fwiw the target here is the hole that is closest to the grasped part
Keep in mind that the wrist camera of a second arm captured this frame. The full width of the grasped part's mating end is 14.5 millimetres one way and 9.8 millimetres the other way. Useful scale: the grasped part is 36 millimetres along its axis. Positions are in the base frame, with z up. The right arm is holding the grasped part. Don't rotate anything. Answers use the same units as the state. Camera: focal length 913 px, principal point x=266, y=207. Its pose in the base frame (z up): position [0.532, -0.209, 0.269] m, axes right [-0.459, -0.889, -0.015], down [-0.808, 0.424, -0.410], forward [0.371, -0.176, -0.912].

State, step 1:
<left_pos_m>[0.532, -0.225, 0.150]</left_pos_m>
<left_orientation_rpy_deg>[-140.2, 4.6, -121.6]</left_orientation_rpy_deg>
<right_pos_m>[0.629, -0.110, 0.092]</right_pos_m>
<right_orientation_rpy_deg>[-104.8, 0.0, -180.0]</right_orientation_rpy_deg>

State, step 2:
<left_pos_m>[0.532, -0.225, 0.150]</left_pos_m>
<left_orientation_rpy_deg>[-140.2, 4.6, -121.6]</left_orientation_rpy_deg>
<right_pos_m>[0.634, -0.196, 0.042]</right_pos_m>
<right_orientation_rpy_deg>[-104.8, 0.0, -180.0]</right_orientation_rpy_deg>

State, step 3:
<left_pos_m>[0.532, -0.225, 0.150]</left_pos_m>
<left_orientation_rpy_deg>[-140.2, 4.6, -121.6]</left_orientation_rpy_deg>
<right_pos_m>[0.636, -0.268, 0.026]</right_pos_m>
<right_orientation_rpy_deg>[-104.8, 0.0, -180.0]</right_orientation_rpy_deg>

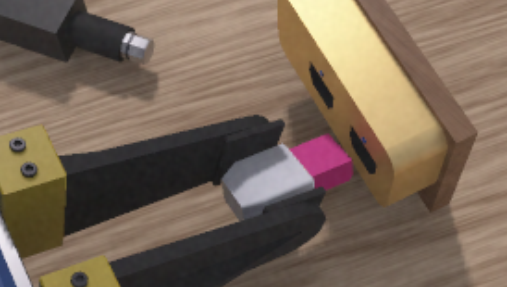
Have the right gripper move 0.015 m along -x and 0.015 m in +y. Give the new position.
[0.621, -0.253, 0.026]

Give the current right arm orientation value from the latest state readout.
[-104.8, 0.0, -180.0]
